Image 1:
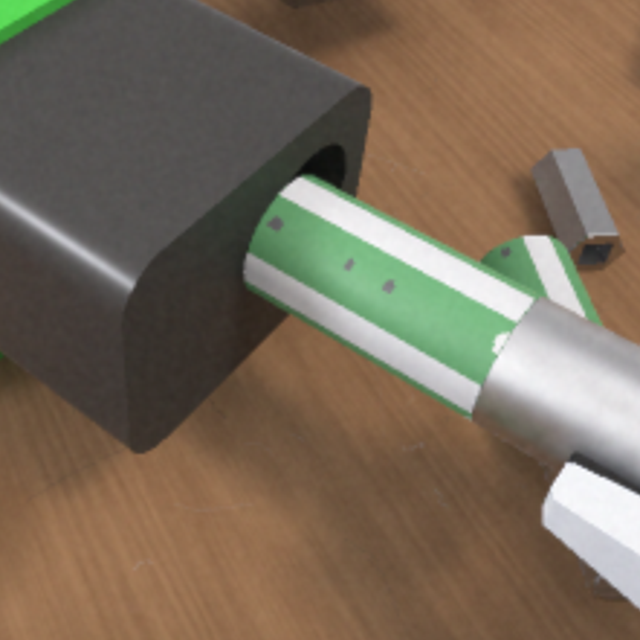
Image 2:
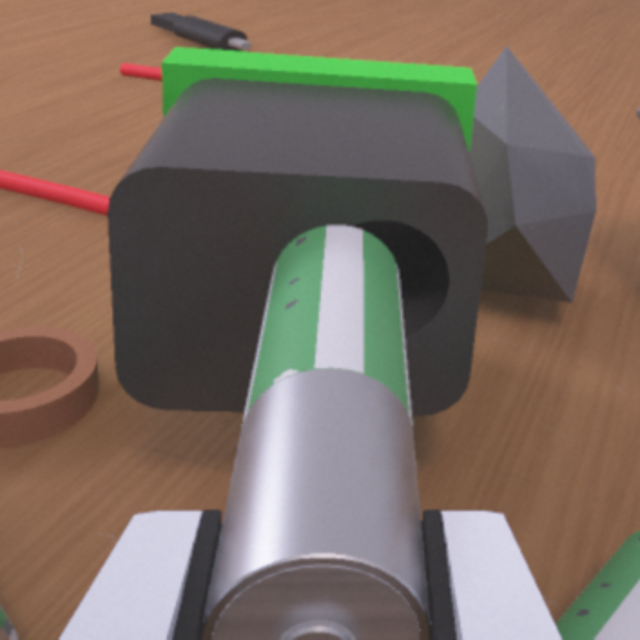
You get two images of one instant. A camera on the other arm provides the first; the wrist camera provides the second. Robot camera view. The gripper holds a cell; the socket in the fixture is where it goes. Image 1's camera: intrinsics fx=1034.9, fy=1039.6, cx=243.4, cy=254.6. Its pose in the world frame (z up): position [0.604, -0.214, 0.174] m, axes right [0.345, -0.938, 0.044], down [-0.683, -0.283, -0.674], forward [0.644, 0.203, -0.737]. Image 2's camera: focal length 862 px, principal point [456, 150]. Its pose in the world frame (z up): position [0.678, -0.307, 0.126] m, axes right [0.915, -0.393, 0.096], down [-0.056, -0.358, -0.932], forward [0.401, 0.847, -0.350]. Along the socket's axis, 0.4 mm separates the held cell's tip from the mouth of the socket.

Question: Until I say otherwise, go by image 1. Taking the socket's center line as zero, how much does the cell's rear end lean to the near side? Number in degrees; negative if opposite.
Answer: +1
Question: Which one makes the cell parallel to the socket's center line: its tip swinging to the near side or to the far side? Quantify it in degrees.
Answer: near side, 1°
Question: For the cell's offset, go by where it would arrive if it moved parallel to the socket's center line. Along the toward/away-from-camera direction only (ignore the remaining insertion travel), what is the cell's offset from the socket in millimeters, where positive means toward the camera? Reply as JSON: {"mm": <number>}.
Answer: {"mm": 5}
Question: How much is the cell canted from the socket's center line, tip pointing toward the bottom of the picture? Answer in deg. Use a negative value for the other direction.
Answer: +2
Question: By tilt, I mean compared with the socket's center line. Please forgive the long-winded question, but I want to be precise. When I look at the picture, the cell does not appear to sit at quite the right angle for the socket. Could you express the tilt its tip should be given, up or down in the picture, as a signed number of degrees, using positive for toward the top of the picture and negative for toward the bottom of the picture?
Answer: +2°
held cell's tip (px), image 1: [281, 233]
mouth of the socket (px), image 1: [306, 207]
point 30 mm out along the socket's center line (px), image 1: [462, 297]
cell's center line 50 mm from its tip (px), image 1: [565, 390]
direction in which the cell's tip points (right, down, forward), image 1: [-0.79, -0.46, 0.40]
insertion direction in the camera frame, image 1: [-0.78, -0.48, 0.39]
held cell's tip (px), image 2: [336, 281]
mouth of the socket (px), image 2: [380, 282]
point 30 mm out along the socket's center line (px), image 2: [382, 392]
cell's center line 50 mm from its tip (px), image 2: [324, 492]
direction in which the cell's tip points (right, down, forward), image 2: [-0.11, -0.33, 0.94]
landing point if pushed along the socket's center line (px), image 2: [336, 280]
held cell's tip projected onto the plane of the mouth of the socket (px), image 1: [279, 231]
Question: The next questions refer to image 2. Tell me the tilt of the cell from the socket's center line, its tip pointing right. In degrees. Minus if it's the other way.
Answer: -1
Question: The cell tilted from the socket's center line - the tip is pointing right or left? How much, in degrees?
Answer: left, 1°
